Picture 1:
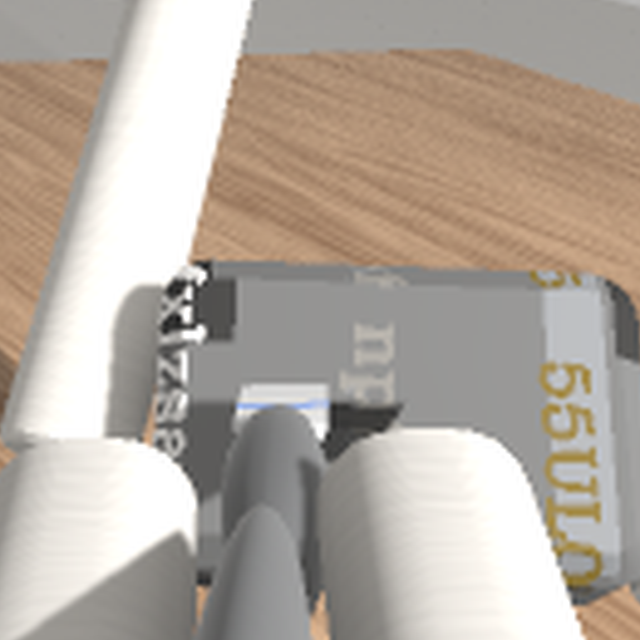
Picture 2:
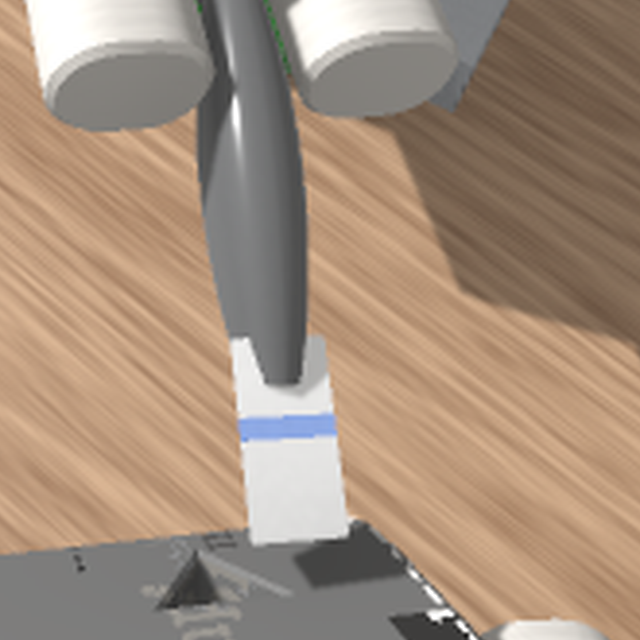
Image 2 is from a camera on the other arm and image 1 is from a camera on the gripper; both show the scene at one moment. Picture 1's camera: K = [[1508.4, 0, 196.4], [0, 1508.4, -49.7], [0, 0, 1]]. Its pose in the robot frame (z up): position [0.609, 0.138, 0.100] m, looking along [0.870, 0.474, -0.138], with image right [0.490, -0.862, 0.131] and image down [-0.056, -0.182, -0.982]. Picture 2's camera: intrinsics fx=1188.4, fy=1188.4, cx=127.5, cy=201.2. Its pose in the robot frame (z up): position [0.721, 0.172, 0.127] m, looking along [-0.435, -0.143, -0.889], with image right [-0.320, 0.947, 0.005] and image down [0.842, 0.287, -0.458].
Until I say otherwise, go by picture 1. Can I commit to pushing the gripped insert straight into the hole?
Not yet. Tilt the gripped insert's tail end 3 degrees to the right and 25 degrees toward the top of the picture, pivoting on its tip. Roll it 4 degrees clockwise, as seen from its tail end. Move the gripped insert 4 mm to the right and 1 mm toward the bottom of the picture. Then guide it straight in.
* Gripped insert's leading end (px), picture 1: [286, 408]
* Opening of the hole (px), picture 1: [346, 434]
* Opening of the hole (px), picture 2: [215, 583]
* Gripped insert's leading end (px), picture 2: [290, 542]
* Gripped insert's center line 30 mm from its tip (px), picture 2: [239, 81]
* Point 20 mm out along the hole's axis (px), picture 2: [207, 261]
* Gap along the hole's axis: 3 mm
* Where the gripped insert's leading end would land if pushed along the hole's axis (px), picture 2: [291, 583]
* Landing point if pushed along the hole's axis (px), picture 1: [286, 415]
